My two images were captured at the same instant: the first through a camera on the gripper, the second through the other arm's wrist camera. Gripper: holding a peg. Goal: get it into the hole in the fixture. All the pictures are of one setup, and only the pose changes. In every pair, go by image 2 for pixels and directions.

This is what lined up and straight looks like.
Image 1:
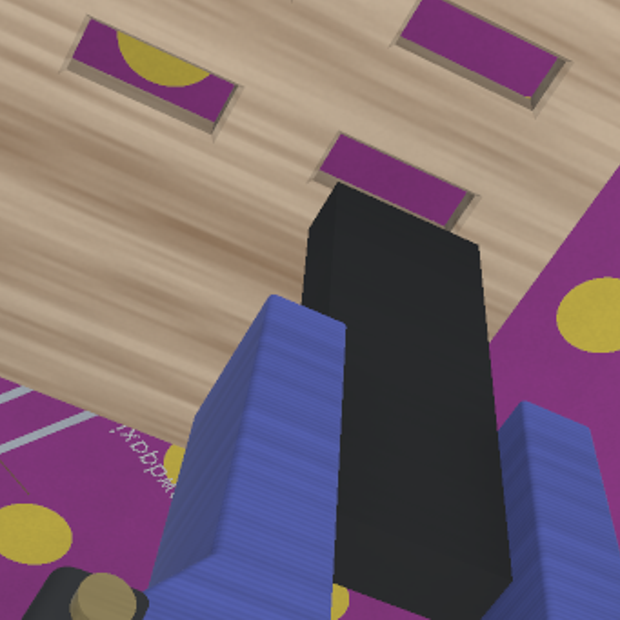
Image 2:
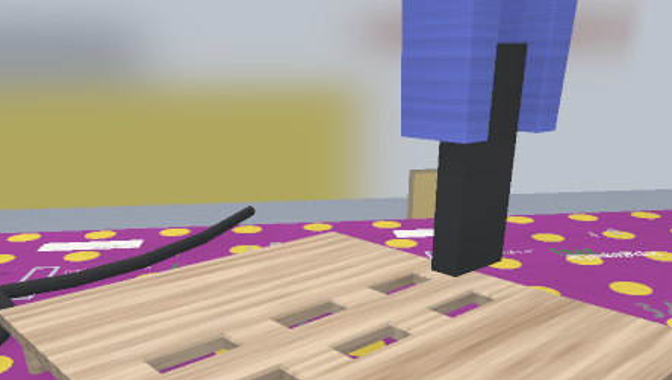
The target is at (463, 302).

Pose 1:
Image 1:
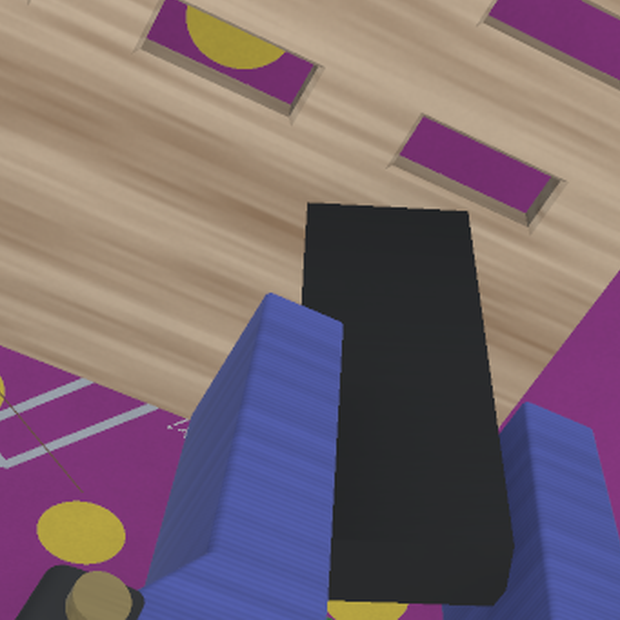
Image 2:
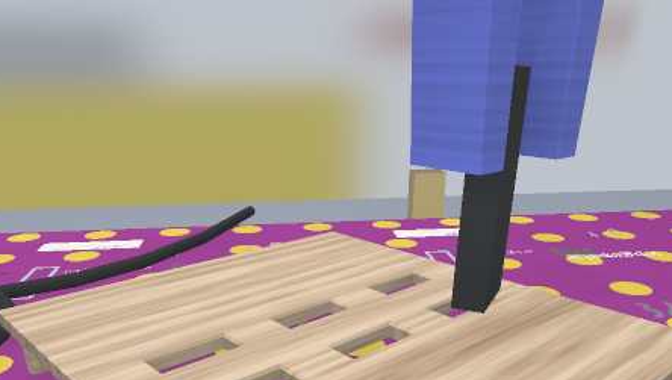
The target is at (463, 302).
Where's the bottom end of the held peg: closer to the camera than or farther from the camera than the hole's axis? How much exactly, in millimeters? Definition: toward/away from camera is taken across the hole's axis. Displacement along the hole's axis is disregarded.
closer, 13.5 mm
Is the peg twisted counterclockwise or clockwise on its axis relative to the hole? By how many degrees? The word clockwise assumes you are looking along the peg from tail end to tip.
counterclockwise, 23°
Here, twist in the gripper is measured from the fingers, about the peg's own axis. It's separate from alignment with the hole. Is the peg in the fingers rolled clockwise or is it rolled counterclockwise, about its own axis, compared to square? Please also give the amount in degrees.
counterclockwise, 23°

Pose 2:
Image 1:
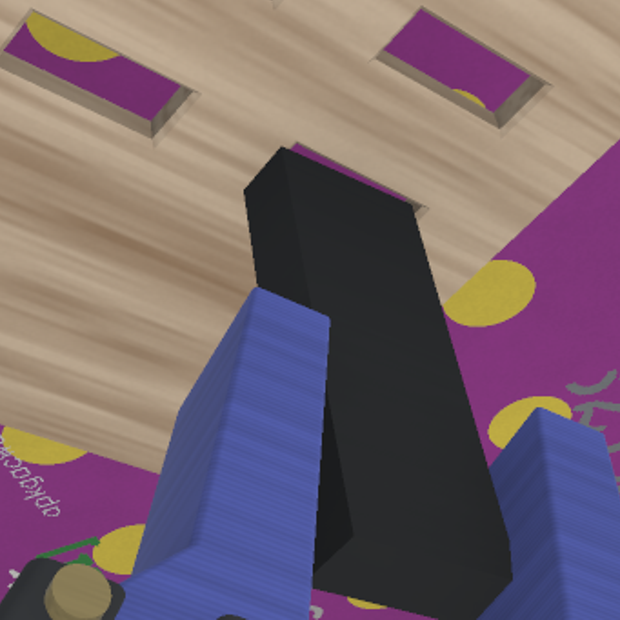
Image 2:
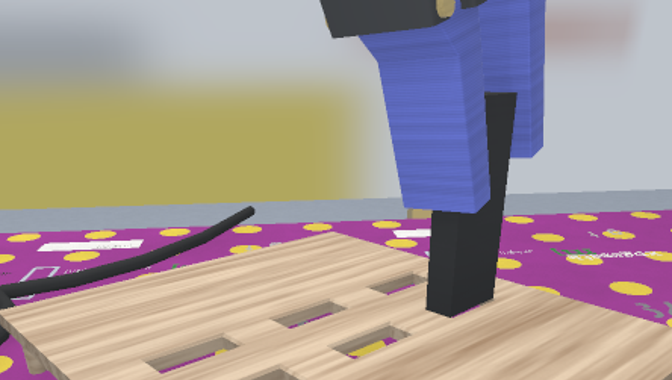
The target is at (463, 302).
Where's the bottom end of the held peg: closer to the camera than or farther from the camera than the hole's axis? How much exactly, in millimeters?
closer, 1.7 mm
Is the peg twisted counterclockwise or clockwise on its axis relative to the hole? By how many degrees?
counterclockwise, 2°
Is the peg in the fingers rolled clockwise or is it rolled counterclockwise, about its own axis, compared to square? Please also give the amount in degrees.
clockwise, 9°

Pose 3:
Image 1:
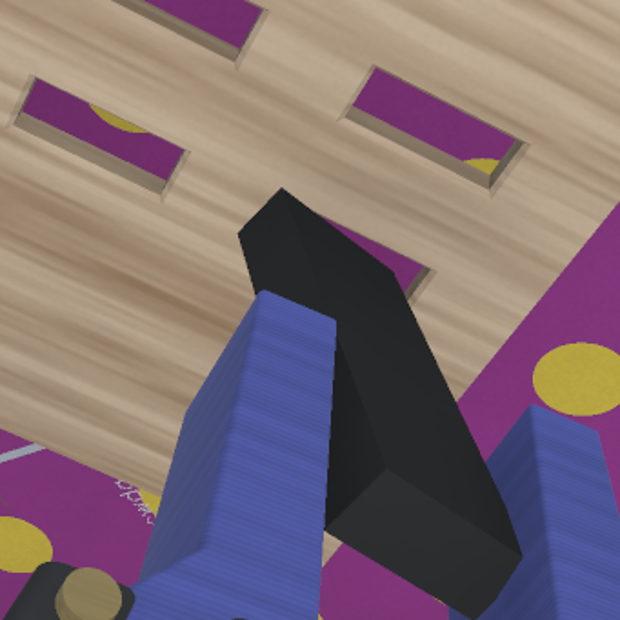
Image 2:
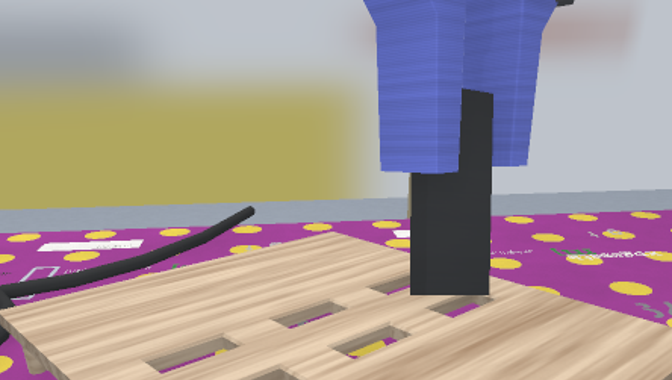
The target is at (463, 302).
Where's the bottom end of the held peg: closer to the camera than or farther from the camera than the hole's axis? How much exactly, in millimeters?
closer, 3.1 mm
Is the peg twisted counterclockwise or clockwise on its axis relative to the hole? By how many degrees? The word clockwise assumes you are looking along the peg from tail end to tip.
clockwise, 18°
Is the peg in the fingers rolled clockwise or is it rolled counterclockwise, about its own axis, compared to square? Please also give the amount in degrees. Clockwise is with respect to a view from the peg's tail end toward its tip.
clockwise, 17°

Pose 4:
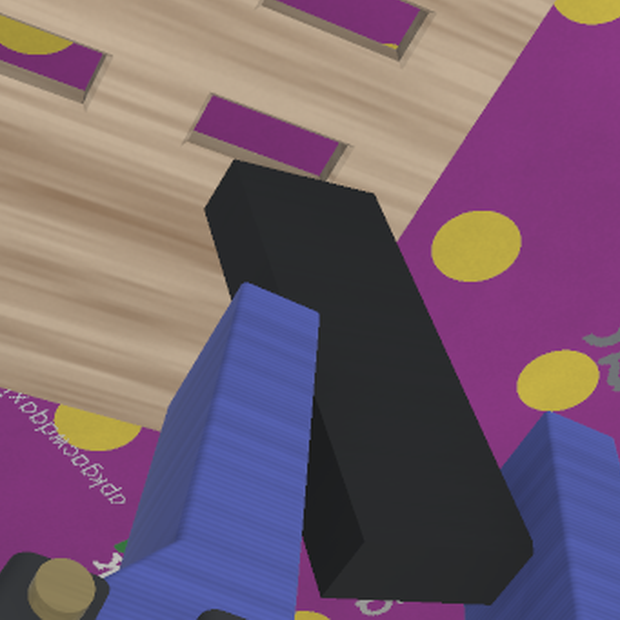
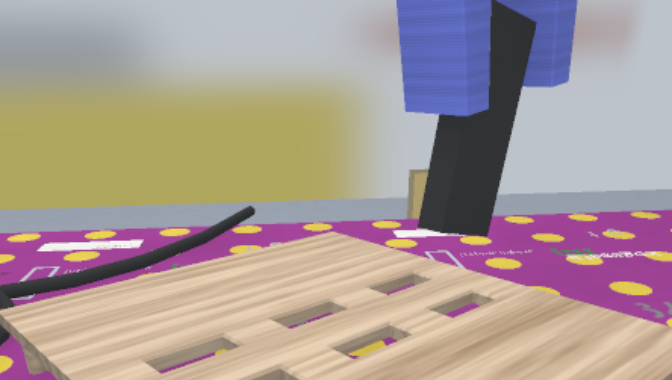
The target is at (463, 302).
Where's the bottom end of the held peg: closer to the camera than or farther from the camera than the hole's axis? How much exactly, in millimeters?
farther, 3.1 mm
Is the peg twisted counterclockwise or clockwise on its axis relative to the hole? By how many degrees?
clockwise, 2°
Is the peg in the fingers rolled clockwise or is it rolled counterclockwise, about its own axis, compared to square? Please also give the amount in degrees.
clockwise, 2°

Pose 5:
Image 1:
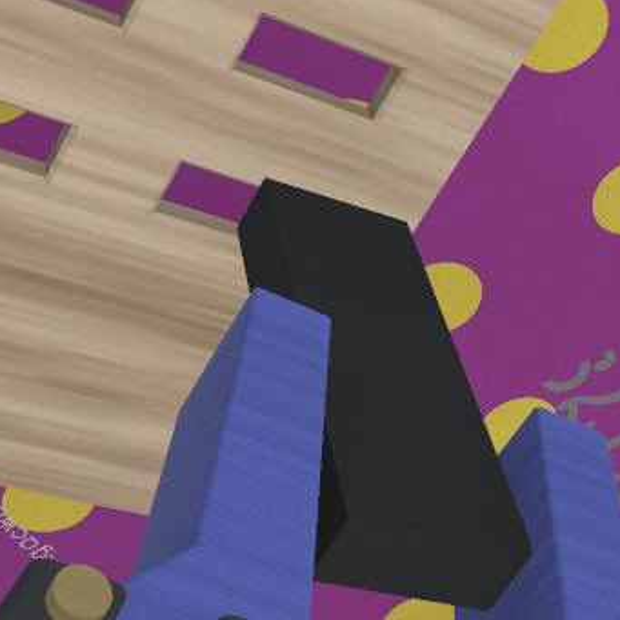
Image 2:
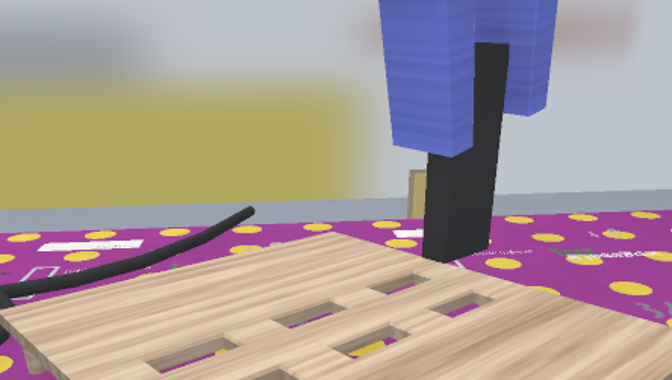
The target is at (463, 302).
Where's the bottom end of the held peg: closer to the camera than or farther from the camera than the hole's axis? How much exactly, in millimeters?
farther, 11.0 mm
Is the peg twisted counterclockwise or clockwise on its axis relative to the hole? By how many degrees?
counterclockwise, 1°
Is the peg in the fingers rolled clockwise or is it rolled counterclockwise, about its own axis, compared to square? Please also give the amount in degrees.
0°
